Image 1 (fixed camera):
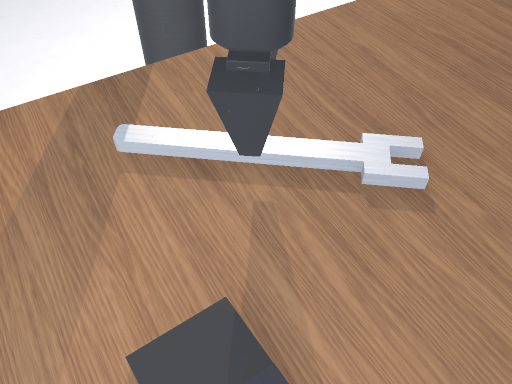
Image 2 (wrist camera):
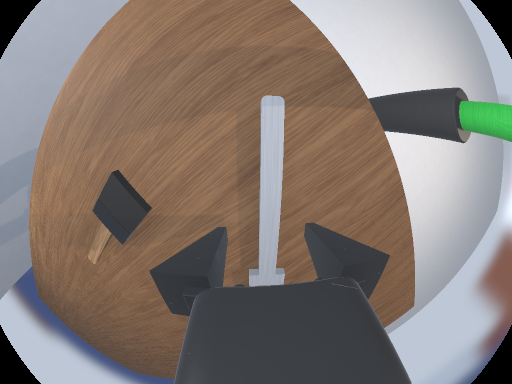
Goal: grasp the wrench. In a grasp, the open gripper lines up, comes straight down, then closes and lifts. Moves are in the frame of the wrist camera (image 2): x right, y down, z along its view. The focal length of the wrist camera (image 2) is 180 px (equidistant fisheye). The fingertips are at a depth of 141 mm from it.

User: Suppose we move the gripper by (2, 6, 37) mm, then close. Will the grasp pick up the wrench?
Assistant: Yes

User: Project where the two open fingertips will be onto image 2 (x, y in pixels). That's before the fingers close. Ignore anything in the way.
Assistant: (234, 230) and (296, 227)

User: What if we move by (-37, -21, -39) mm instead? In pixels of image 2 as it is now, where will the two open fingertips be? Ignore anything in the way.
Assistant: (160, 211) and (261, 209)

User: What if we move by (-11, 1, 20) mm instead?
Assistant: (218, 229) and (287, 226)

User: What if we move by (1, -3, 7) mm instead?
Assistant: (229, 227) and (303, 223)

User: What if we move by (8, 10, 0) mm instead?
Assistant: (236, 244) and (312, 240)
